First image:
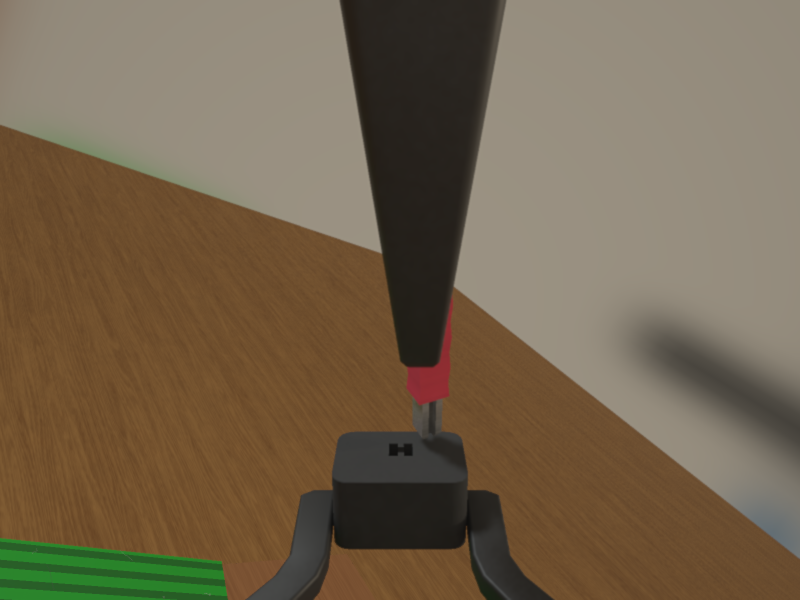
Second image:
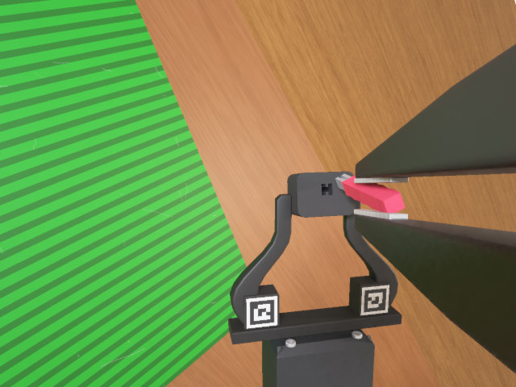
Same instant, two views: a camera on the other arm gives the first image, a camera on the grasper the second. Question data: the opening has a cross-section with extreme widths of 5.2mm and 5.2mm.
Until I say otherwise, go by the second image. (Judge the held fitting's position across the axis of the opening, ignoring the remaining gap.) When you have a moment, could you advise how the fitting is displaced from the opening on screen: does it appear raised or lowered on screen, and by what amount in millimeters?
Raised, 4.0 mm
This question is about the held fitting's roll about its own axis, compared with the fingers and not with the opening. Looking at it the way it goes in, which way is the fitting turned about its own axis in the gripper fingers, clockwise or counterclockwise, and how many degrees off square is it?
28° counterclockwise
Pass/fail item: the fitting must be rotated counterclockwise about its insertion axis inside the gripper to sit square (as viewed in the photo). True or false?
False
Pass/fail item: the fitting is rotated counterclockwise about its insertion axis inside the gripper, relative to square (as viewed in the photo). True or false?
True
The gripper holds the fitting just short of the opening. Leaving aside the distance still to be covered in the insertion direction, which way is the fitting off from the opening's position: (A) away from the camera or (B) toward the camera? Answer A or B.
A
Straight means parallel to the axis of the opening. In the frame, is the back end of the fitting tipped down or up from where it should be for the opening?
down
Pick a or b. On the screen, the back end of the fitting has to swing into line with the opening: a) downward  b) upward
b
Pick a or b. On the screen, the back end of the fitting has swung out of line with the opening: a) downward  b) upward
a
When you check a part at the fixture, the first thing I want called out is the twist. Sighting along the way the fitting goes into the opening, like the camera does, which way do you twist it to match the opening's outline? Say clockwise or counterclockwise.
clockwise
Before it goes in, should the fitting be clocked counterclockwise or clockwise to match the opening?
clockwise
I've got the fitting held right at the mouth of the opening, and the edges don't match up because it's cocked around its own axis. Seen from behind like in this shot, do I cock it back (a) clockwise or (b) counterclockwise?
a
